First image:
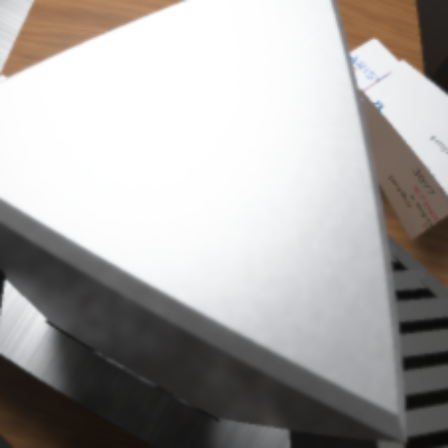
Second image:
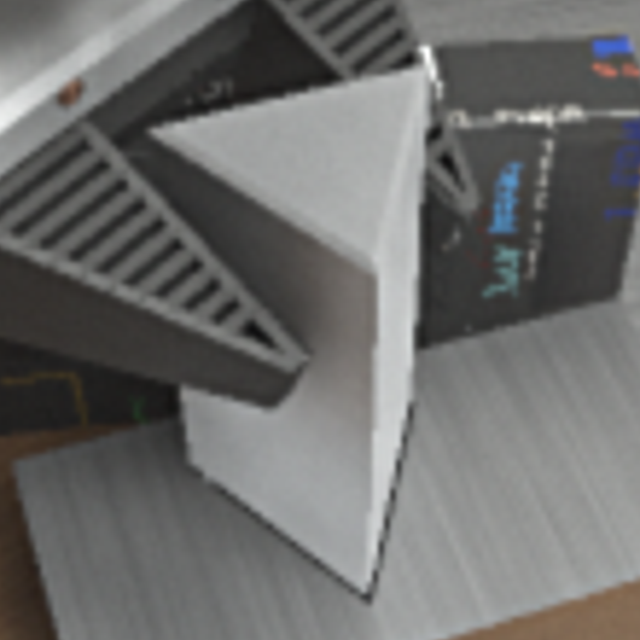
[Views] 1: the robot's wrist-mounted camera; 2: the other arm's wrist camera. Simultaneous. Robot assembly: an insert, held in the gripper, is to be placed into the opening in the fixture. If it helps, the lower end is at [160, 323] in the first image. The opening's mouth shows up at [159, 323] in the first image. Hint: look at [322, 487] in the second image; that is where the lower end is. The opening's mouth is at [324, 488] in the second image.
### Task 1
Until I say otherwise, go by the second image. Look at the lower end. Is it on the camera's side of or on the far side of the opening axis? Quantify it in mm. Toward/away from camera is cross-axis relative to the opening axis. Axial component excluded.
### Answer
camera's side, 0.1 mm
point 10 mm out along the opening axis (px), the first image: [161, 316]
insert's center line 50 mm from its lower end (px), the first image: [176, 267]
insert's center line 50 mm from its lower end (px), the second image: [320, 310]
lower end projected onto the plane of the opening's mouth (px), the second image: [322, 488]
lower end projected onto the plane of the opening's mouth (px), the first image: [160, 324]
